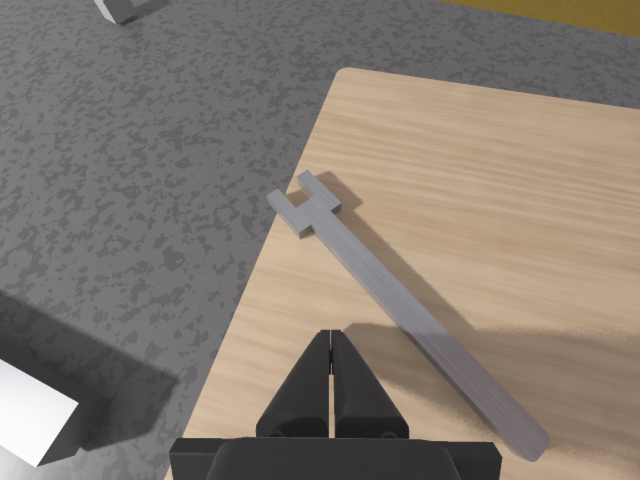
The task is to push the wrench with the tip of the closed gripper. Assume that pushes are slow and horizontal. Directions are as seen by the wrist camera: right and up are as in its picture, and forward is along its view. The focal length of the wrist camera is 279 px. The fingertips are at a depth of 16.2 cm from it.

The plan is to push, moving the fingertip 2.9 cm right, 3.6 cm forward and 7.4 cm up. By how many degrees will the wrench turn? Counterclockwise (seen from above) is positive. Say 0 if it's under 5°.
-17

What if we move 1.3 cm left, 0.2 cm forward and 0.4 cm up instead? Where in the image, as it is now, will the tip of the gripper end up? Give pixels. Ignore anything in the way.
[309, 334]

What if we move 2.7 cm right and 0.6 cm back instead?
[379, 345]

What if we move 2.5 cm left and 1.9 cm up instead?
[287, 308]

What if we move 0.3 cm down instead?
[330, 347]
